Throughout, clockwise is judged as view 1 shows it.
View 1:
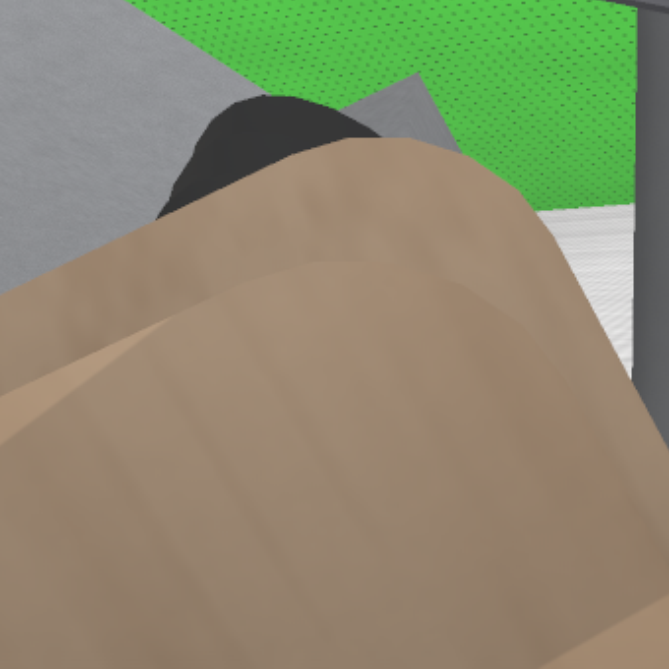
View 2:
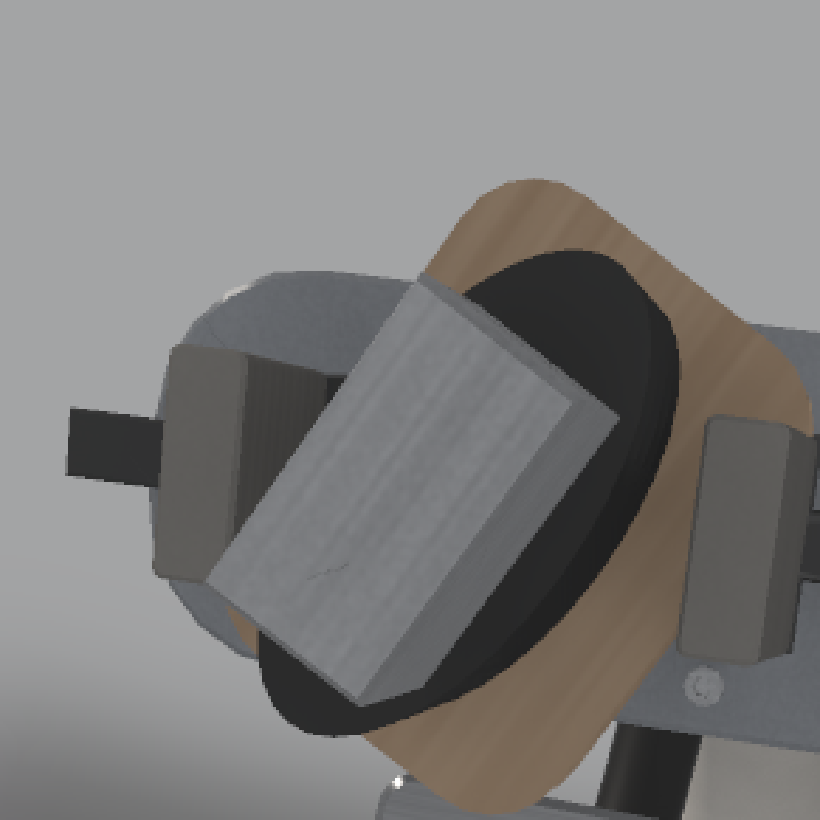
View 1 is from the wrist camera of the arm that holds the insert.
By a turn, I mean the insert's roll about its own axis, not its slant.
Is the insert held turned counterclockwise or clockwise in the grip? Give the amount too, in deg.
30° counterclockwise
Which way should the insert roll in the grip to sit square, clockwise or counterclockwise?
Clockwise
